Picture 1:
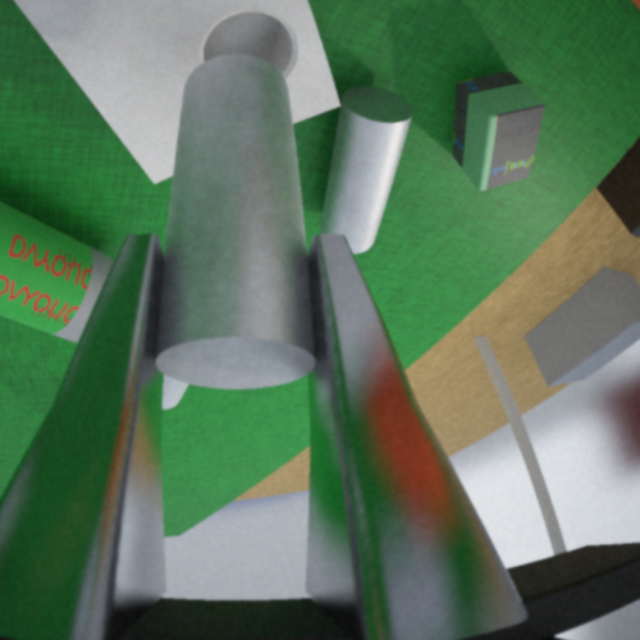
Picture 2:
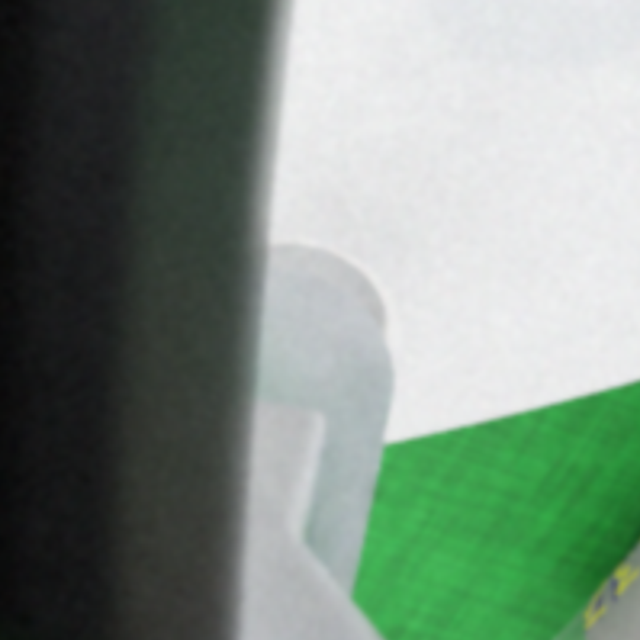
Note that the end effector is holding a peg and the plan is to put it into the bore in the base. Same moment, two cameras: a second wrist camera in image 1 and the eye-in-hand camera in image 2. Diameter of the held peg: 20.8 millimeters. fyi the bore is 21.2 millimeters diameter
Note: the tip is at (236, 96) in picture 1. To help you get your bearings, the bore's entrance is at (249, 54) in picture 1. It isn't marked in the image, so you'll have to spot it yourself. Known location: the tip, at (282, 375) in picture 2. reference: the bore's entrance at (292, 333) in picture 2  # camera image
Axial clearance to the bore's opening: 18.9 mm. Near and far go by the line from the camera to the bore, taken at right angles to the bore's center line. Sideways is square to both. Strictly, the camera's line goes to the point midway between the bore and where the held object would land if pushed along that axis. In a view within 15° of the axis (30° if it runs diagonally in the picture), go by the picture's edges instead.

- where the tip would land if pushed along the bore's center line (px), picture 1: (221, 58)
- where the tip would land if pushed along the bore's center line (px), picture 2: (292, 280)
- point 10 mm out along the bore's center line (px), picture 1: (259, 72)
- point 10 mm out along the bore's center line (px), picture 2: (287, 382)
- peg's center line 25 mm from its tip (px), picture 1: (235, 190)
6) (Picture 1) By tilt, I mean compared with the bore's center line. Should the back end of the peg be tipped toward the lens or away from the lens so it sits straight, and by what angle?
Toward the lens, 4°
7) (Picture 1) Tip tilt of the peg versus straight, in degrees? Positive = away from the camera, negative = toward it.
-4°
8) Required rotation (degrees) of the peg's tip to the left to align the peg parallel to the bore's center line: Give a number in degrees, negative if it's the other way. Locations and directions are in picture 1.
13
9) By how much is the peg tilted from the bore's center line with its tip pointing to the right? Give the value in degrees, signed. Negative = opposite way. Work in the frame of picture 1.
13
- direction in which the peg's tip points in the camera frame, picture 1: [0.00, -0.90, 0.43]
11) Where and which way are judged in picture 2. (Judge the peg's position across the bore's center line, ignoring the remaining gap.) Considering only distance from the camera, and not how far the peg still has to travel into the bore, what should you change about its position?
Move it farther from the camera
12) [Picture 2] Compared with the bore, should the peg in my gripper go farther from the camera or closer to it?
It should go farther from the camera.
